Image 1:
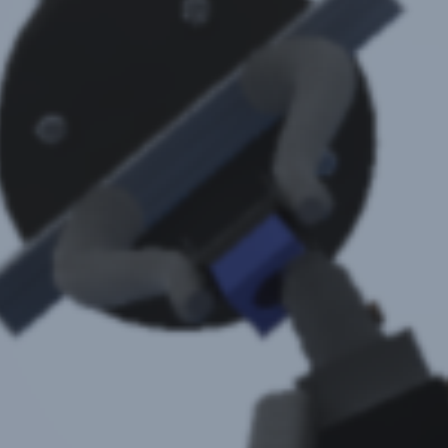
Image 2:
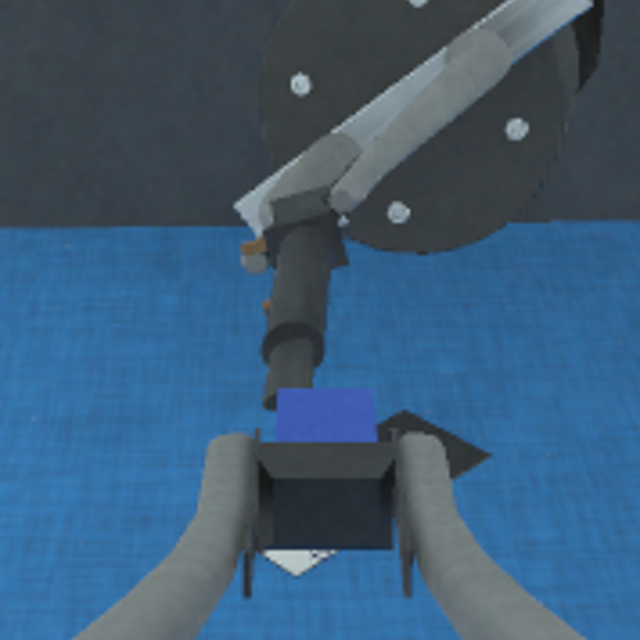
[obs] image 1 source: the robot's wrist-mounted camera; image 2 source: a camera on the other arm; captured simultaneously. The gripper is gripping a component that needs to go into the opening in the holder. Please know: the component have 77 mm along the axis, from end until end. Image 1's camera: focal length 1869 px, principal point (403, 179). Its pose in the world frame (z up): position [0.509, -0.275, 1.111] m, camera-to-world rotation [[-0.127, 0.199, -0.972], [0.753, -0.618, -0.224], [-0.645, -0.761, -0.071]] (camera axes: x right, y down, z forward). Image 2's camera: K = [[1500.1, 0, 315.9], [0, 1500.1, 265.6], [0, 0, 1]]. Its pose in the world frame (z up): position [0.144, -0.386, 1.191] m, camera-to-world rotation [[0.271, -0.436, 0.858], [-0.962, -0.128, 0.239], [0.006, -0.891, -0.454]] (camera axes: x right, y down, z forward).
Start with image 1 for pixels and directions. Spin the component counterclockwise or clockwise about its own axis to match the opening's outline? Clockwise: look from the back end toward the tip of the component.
Counterclockwise
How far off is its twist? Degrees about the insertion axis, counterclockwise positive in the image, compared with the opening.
-16
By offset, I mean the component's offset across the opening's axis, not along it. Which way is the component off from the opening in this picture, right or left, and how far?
Right, 2.9 mm
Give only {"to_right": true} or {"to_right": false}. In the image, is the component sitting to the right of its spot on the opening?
{"to_right": true}
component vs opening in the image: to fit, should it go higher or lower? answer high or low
low
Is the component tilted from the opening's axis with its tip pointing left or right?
Right
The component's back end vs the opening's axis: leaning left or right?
Left
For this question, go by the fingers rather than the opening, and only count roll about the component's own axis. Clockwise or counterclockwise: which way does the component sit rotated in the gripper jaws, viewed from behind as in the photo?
Counterclockwise
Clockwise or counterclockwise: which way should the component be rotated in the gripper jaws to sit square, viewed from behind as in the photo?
Clockwise
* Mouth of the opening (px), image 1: (277, 289)
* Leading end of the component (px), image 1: (303, 263)
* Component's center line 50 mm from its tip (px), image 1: (356, 368)
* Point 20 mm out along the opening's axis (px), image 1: (300, 326)
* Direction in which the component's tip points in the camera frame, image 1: [-0.15, -0.16, 0.98]
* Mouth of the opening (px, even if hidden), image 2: (325, 418)
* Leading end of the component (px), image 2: (286, 400)
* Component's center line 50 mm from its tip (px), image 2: (303, 268)
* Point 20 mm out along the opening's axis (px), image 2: (324, 358)
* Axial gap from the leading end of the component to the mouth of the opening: 0.0028 m
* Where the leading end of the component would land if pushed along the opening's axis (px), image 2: (286, 409)
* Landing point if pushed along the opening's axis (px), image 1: (300, 259)
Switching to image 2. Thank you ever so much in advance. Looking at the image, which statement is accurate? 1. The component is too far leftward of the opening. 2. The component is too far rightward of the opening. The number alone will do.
1
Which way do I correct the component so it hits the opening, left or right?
right
